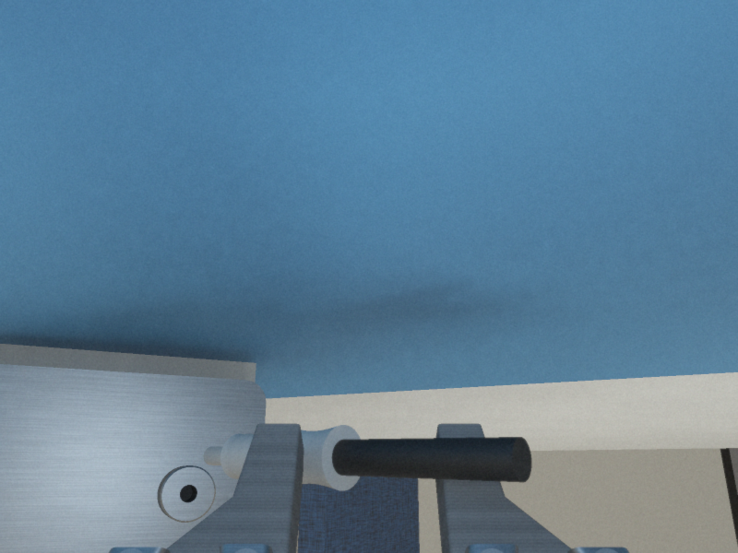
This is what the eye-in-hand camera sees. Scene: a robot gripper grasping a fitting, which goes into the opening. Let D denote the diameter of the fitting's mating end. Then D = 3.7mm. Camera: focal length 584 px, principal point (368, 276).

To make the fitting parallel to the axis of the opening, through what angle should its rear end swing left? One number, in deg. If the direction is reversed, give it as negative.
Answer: 27
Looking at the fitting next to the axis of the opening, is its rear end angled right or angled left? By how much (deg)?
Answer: 27 degrees right
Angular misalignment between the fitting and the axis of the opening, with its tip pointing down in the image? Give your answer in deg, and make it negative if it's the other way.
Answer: -1
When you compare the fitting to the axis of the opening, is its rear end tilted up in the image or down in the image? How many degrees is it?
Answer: 1 degree down
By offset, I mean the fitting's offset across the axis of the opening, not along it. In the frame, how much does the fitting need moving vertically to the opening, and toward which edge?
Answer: 8.2 mm, toward the bottom edge
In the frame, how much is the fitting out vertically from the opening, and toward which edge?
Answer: 8.2 mm, toward the top edge
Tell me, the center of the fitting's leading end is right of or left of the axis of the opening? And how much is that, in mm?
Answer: 0.3 mm right
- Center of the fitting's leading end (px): (210, 455)
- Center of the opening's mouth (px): (188, 493)
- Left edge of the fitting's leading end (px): (203, 455)
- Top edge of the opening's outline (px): (189, 484)
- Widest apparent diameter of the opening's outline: 19 px
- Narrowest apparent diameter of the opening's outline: 17 px
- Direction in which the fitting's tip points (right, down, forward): [-0.77, 0.18, 0.61]
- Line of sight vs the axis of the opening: 8 degrees
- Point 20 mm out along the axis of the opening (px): (200, 496)
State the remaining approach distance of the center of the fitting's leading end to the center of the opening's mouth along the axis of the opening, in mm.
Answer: Unclear from nearly end-on: roughly 23 to 40 mm. A side view would settle it.
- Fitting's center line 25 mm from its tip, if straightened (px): (234, 452)
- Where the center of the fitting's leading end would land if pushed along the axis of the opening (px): (193, 458)
